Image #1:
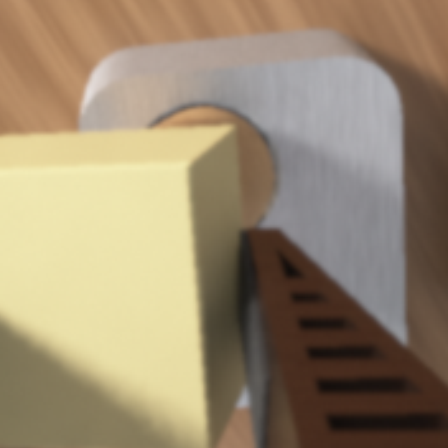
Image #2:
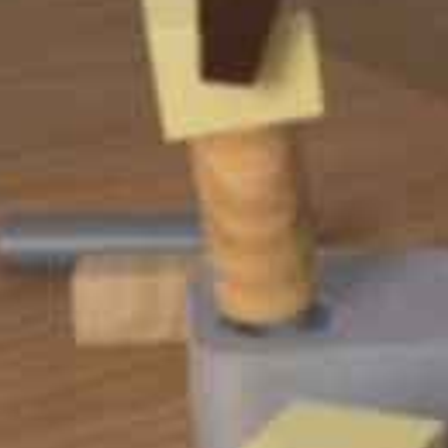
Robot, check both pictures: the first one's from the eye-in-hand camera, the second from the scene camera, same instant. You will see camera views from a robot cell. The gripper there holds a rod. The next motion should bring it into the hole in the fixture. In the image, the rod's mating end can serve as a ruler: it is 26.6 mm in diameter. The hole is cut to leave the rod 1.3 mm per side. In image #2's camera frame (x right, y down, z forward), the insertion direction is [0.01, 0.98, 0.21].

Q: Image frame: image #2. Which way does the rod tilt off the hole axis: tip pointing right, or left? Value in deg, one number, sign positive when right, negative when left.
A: +6

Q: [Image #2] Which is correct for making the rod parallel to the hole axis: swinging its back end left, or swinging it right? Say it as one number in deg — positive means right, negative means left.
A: +6
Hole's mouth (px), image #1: [204, 176]
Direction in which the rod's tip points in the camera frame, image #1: [0.26, -0.27, 0.93]
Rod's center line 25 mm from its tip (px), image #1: [176, 203]
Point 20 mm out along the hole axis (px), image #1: [209, 208]
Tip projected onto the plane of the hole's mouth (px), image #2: [269, 315]
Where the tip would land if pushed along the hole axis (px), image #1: [204, 165]
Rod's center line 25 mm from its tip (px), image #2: [255, 206]
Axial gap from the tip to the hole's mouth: 6.8 mm
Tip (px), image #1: [206, 175]
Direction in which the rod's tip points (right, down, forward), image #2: [0.08, 0.88, 0.46]
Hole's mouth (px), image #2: [278, 314]
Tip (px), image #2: [268, 289]
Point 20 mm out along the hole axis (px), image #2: [275, 238]

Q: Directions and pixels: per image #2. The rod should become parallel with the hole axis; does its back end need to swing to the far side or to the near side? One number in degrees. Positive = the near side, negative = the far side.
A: -15

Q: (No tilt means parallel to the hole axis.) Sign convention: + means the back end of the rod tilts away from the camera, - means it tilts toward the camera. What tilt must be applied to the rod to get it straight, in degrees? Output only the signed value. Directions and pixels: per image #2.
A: +15

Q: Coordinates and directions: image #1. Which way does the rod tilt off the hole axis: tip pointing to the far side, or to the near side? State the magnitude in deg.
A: 8° to the far side
